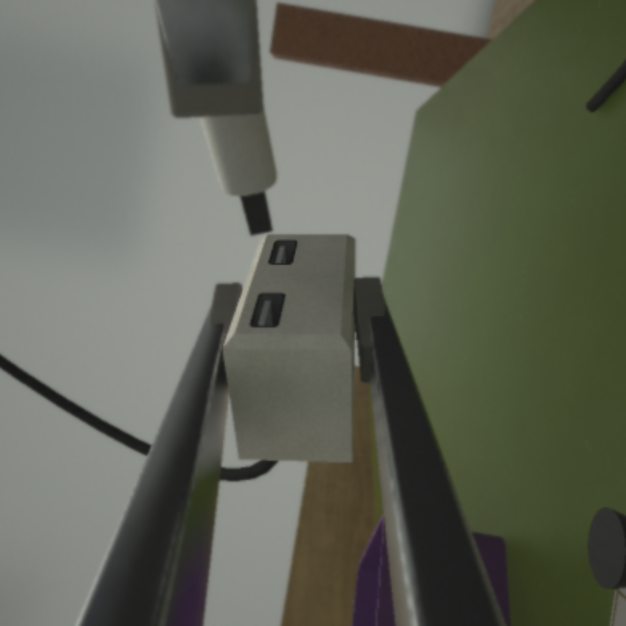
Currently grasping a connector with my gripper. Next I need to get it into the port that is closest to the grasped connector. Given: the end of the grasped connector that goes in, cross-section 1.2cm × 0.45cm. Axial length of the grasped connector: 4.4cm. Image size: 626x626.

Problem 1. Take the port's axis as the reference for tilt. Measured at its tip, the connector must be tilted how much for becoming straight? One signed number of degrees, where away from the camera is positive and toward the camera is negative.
-20°
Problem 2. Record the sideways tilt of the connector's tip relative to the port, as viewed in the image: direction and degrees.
Right, 6°
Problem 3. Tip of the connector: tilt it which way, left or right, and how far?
6° to the left
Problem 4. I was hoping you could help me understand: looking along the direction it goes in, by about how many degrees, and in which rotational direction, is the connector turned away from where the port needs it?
13° counterclockwise
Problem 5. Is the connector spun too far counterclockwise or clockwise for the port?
Counterclockwise
